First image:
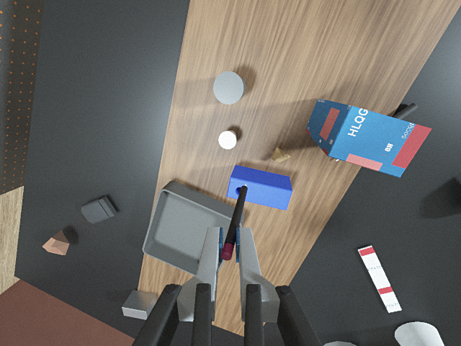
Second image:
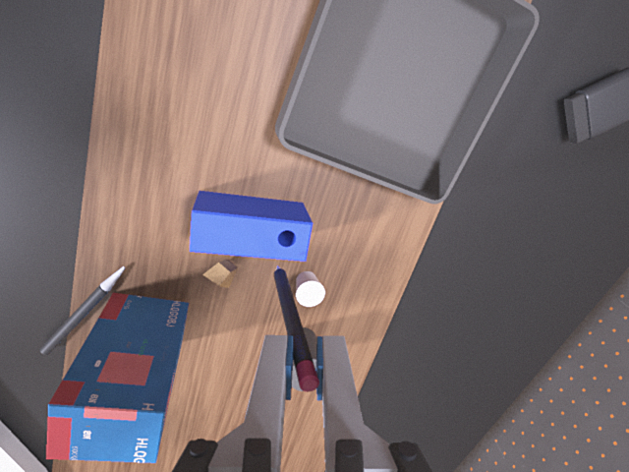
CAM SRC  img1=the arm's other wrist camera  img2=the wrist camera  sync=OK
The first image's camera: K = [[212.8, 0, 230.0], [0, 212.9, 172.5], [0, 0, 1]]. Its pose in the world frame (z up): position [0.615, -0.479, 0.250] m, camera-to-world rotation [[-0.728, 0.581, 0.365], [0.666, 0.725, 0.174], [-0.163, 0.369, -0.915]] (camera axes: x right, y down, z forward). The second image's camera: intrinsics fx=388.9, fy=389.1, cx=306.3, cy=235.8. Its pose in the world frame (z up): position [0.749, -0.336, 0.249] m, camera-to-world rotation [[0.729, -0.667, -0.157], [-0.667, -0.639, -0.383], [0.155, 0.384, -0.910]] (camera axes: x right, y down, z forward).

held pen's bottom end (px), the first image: [245, 183]
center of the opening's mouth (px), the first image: [240, 191]
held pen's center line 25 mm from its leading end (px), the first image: [242, 196]
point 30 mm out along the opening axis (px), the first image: [236, 205]
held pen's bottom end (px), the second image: [277, 266]
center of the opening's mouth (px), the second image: [286, 238]
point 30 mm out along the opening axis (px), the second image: [293, 261]
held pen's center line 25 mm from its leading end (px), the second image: [283, 286]
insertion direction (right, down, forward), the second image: [-0.16, -0.38, 0.91]
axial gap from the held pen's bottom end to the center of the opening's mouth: 8 mm
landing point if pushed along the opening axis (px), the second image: [276, 260]
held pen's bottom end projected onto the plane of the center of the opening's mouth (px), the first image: [246, 180]
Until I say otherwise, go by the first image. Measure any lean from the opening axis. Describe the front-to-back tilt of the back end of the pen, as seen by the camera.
Leaning away from the camera
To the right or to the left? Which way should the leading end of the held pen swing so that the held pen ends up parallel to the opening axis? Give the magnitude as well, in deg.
left, 1°
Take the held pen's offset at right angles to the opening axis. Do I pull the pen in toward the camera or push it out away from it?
Push it out away from the camera, 15 mm.
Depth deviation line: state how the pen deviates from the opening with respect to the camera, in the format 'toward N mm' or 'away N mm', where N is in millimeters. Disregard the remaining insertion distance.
toward 15 mm
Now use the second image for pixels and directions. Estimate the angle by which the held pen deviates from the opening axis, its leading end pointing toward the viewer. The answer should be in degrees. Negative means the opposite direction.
-3
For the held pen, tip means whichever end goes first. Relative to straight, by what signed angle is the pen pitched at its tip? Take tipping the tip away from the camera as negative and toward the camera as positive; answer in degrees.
-3°
